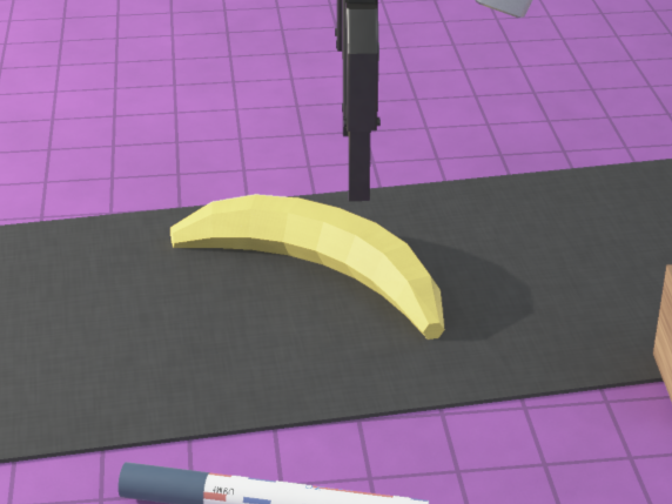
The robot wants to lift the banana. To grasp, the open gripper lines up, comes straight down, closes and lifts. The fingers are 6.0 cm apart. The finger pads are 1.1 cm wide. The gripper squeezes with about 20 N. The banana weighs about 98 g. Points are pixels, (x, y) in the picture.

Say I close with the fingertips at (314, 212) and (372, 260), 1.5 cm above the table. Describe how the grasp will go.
A finger hits the banana on the way in.
